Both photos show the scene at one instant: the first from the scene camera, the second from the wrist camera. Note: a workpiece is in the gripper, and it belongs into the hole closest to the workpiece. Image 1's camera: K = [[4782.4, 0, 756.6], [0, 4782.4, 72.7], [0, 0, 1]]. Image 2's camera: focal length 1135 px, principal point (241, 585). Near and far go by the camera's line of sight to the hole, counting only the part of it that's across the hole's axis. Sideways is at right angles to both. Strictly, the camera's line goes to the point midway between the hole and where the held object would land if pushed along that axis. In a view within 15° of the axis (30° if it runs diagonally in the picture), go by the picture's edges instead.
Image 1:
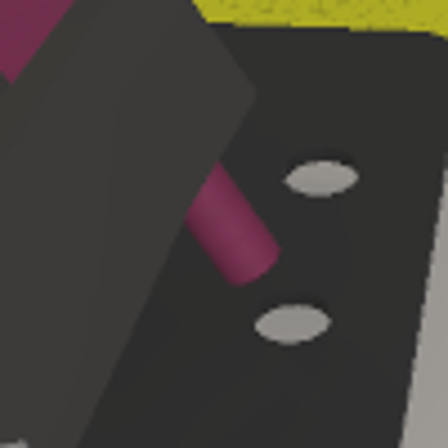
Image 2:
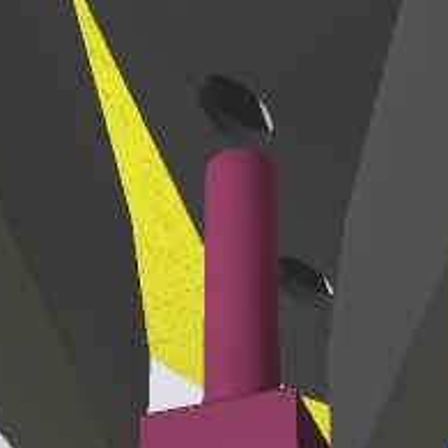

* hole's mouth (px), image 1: (291, 316)
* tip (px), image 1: (254, 266)
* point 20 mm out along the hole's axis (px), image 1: (283, 179)
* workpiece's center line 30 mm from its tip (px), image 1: (110, 65)
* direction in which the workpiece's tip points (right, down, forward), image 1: [0.49, 0.76, 0.42]
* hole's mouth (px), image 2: (234, 111)
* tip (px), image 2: (241, 171)
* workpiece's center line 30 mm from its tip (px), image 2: (241, 430)
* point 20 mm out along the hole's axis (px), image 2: (132, 256)
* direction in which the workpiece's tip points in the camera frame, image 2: [0.00, -0.93, 0.37]
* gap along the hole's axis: 6.0 mm
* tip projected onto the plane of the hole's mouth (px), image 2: (271, 128)
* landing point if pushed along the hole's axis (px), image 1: (257, 307)
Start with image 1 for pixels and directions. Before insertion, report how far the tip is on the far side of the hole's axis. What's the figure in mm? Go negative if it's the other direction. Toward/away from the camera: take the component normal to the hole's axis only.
2.1
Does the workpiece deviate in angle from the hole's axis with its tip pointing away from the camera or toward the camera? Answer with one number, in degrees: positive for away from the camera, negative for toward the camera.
-12
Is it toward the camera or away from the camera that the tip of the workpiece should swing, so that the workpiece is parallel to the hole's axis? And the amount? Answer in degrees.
away, 12°
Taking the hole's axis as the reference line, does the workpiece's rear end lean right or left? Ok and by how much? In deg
left, 29°
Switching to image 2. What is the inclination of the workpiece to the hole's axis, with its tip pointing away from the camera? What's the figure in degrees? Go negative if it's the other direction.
17
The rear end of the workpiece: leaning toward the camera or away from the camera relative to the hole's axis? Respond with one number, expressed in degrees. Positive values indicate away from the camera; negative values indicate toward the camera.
-17
